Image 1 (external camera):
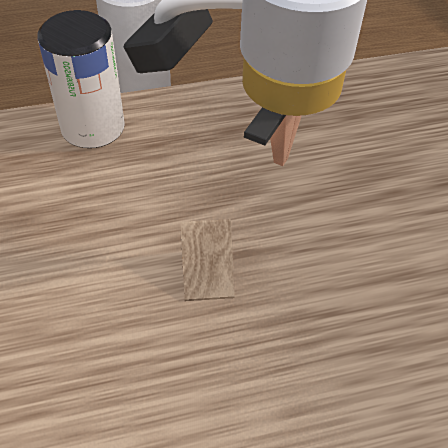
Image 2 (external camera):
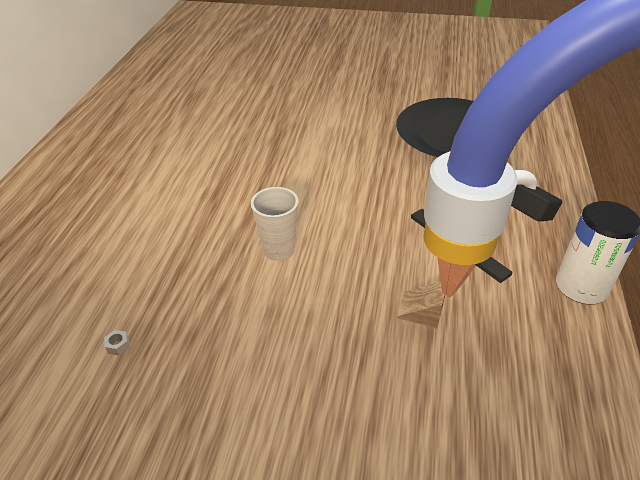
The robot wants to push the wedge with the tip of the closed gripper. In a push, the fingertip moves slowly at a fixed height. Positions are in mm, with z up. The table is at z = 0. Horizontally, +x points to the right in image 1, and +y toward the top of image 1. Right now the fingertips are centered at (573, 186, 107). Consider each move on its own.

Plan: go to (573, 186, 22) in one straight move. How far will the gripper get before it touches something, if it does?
All the way

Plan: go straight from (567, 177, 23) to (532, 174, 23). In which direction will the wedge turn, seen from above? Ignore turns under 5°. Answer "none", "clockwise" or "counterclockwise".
counterclockwise

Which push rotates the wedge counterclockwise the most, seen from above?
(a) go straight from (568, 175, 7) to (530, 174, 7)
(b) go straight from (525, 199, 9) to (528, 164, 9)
(a)

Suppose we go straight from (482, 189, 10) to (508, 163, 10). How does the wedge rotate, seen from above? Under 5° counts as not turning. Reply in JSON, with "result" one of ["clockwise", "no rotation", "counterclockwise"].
{"result": "counterclockwise"}

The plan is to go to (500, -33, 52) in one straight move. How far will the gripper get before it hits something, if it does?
About 225 mm

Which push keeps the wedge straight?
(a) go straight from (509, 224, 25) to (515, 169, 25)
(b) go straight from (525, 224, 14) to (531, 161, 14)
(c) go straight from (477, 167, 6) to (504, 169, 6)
(a)
